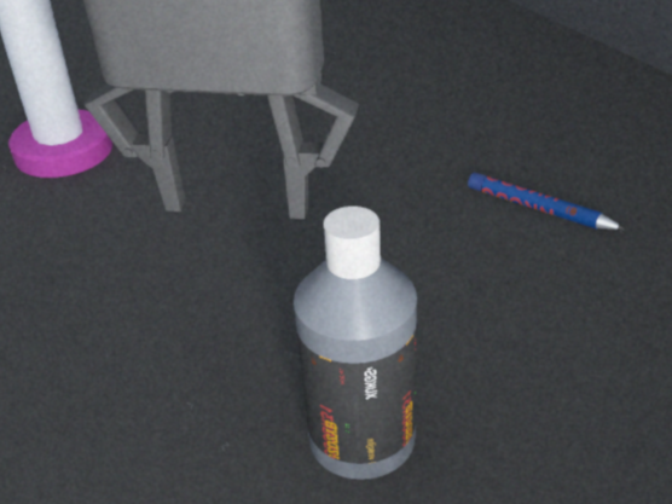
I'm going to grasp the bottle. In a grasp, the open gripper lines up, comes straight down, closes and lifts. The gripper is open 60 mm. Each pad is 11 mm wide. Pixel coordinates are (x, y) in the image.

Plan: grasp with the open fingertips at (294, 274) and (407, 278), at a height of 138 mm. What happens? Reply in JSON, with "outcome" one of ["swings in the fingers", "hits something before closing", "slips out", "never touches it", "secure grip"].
{"outcome": "secure grip"}
